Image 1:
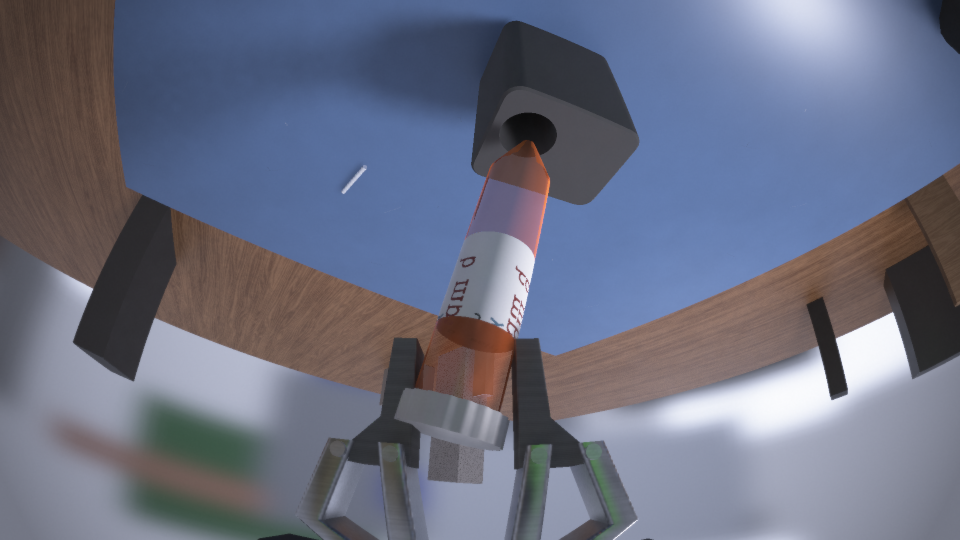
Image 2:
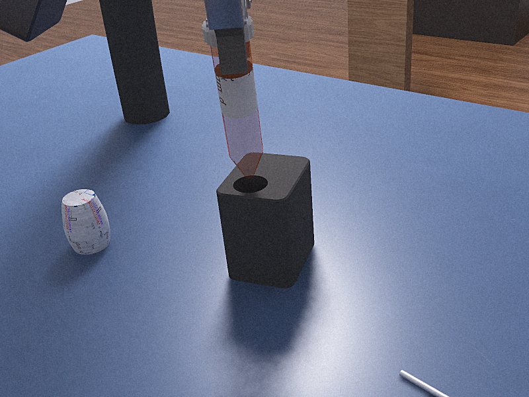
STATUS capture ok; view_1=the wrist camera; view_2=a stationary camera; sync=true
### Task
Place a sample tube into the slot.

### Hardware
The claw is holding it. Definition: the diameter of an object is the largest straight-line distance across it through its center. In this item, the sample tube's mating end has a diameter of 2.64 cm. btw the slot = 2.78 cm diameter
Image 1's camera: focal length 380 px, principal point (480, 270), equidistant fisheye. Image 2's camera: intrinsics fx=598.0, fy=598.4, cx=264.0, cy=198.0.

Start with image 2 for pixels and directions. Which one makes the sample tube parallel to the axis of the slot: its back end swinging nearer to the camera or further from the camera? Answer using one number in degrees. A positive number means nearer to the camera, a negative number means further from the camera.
-11.2
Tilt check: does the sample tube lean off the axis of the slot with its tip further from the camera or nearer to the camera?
further
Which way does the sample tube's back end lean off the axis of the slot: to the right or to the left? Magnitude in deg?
left, 1.5°
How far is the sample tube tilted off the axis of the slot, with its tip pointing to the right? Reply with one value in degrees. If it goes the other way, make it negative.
1.5
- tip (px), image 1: (528, 145)
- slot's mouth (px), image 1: (528, 136)
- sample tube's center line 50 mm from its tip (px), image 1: (506, 225)
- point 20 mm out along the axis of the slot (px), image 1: (529, 163)
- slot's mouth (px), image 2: (250, 183)
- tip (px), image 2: (249, 175)
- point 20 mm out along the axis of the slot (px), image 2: (247, 161)
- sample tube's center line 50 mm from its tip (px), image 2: (241, 123)
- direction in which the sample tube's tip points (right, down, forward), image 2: [0.09, 0.73, 0.67]
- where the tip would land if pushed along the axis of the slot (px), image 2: (250, 184)
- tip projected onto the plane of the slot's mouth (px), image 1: (527, 135)
